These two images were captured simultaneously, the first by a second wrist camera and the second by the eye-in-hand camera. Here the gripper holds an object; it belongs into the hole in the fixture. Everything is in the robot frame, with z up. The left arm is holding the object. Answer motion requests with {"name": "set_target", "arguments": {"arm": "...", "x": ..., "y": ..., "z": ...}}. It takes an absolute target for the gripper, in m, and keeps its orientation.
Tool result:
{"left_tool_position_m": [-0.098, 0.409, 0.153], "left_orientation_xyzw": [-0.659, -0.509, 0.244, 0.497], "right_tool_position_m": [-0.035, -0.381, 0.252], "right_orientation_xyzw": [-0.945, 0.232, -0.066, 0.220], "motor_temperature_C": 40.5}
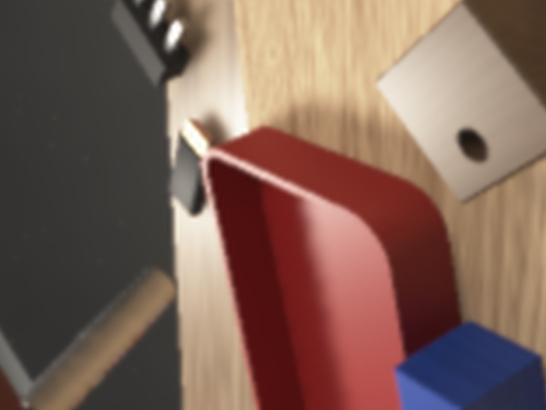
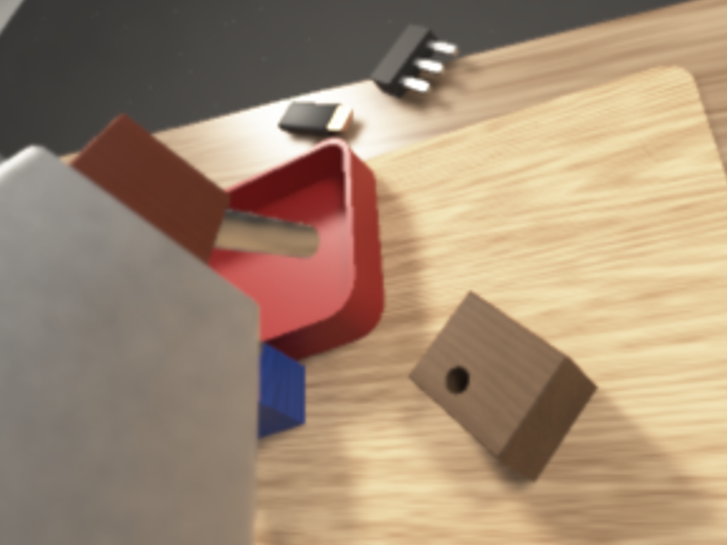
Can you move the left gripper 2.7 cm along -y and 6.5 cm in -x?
{"name": "set_target", "arguments": {"arm": "left", "x": -0.163, "y": 0.382, "z": 0.153}}

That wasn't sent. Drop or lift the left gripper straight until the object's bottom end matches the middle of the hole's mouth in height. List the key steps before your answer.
Now at [-0.098, 0.409, 0.153]
Move by [0.000, 0.000, -0.078]
x: -0.098 + 0.000 = -0.098
y: 0.409 + 0.000 = 0.409
z: 0.153 - 0.078 = 0.075
=> {"name": "set_target", "arguments": {"arm": "left", "x": -0.098, "y": 0.409, "z": 0.075}}
